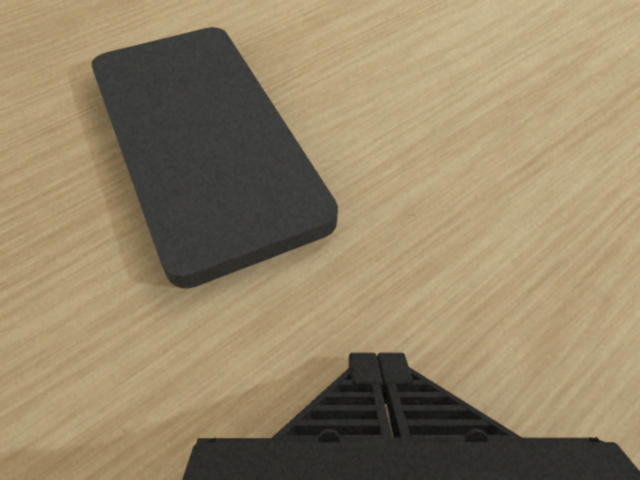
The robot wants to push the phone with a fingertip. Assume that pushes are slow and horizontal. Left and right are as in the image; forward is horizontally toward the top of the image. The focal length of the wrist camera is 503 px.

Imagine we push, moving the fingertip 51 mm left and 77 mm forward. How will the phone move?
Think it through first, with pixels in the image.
The push goes from [376, 362] to [243, 186].
In the image, it goes mostly up.
The center of mass is at [201, 133].
The push's line passes through the center of mass.
Pushing up, through the center of mass, slides it with almost no turn.
Answer: It slides along with almost no turn.
